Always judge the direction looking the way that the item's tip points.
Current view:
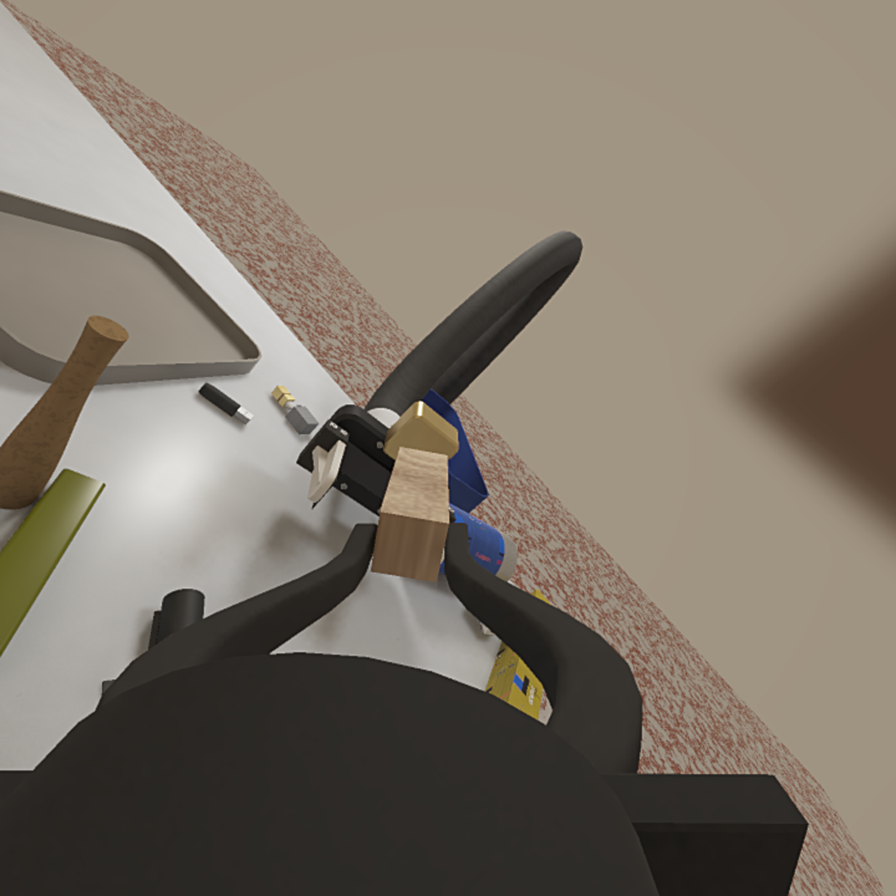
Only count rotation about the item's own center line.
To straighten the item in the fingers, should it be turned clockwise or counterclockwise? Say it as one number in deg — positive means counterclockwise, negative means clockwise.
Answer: 12
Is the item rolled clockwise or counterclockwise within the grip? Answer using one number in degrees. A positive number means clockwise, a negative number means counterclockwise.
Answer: 12
